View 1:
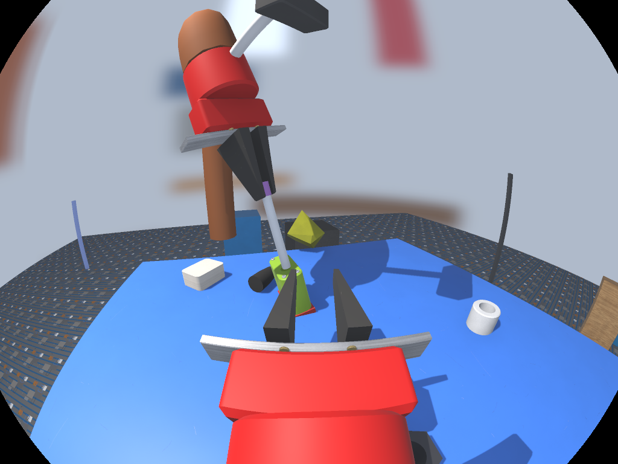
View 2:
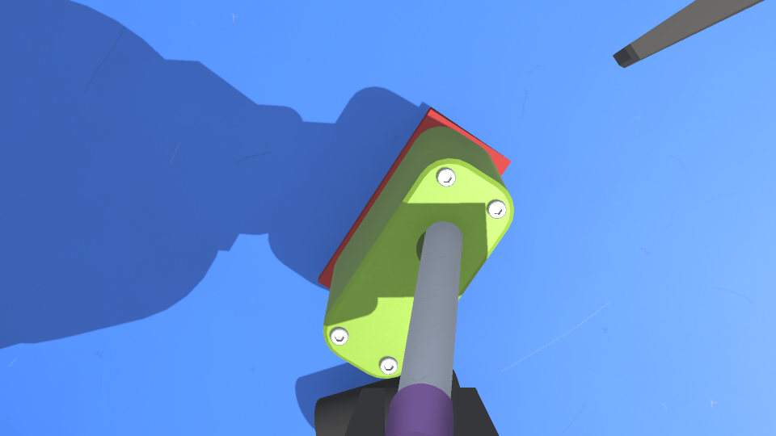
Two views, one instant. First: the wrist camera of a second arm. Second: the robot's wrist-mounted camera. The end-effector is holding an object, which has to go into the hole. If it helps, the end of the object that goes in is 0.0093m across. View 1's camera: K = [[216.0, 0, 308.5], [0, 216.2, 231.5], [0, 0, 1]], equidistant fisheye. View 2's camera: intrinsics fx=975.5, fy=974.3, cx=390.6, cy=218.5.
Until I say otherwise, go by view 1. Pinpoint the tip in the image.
(286, 267)

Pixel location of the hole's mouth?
(285, 268)

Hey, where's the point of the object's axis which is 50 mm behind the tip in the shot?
(273, 222)

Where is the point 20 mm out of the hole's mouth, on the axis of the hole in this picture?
(280, 252)

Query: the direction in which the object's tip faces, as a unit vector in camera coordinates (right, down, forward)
[0.24, 0.95, 0.21]

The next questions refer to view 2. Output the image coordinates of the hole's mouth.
(438, 248)

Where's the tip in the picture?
(443, 237)

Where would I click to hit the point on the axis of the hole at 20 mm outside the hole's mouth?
(442, 274)

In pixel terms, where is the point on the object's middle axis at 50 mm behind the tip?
(431, 334)

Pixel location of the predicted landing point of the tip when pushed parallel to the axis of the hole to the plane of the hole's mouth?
(443, 234)

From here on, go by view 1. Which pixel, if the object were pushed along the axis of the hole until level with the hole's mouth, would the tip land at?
(287, 269)

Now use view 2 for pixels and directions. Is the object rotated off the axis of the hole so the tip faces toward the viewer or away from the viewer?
Toward

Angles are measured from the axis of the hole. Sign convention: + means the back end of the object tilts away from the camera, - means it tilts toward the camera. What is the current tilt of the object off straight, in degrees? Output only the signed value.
+6

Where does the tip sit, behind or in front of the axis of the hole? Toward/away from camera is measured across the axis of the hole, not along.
In front

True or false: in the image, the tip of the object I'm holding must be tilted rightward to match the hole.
False

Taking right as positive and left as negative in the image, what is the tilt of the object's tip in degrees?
7°

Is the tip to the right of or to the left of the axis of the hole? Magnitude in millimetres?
Right, 1.7 mm

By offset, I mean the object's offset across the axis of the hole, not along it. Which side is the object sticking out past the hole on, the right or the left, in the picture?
right

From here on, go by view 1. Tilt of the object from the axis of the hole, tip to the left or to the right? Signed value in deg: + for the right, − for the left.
0

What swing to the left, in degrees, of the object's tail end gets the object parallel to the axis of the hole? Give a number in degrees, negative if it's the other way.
0
